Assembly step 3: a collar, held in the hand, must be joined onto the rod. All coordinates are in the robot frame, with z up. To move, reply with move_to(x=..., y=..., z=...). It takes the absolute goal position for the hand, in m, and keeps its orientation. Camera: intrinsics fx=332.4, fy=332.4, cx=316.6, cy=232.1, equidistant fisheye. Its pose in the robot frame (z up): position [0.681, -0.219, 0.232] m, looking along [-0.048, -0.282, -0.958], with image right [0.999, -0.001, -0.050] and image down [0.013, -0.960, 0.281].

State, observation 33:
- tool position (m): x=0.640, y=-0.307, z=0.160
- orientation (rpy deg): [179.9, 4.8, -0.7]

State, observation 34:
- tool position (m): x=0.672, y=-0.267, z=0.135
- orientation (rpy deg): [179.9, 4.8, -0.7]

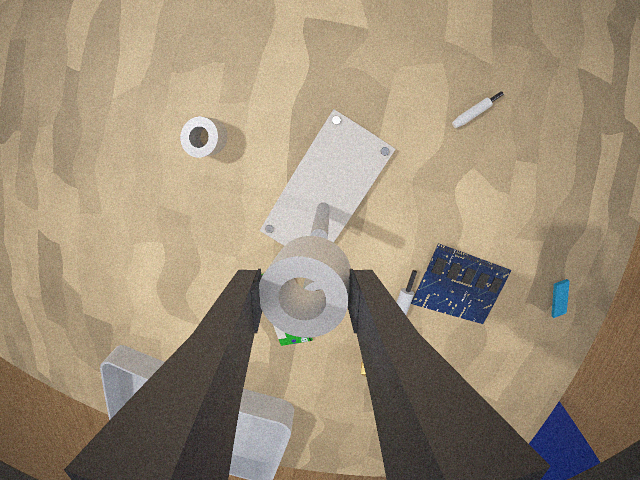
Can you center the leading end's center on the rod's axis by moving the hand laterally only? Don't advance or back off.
move_to(x=0.672, y=-0.269, z=0.135)
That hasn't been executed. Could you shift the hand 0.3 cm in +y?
move_to(x=0.672, y=-0.264, z=0.135)
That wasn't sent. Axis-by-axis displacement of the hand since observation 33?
x=0.032, y=0.040, z=-0.025
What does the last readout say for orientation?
[179.9, 4.8, -0.7]
